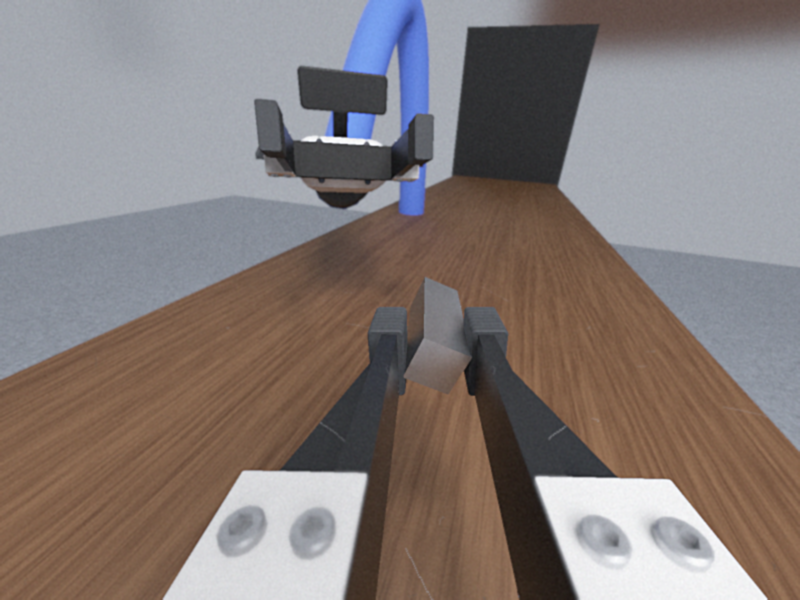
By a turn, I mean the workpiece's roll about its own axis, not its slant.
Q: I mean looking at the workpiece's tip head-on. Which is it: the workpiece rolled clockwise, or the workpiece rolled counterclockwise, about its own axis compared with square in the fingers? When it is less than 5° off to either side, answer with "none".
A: Counterclockwise
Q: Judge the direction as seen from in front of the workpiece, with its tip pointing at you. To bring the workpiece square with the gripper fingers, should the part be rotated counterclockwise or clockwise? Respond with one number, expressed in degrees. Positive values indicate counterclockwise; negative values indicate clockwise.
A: -25
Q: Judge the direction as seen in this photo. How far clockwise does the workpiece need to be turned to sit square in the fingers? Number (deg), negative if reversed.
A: -25
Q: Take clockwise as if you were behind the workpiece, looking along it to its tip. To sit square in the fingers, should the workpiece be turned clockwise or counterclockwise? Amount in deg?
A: 25° counterclockwise
